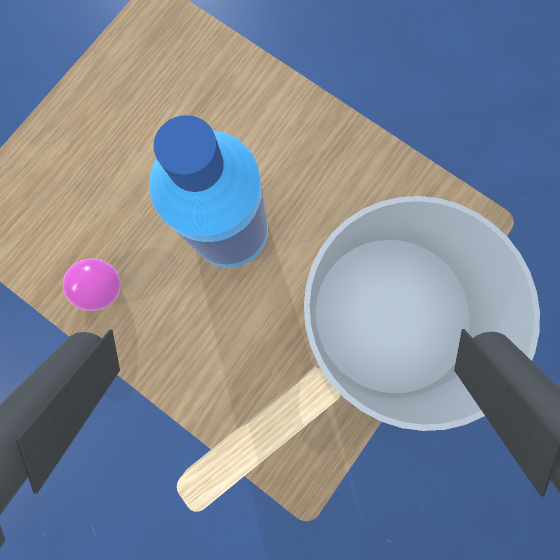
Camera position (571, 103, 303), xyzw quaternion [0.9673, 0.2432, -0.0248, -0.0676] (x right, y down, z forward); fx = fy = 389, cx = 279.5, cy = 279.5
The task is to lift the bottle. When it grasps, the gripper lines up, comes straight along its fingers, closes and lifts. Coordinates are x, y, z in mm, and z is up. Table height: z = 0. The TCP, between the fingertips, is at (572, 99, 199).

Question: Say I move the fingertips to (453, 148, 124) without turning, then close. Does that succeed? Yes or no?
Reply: No

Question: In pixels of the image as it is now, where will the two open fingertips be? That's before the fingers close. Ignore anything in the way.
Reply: (27, 141) and (209, 139)

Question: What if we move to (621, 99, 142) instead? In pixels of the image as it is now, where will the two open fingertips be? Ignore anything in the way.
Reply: (279, 403) and (506, 403)

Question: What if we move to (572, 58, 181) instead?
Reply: (68, 472) and (372, 473)

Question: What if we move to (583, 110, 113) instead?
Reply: (222, 334) and (408, 334)
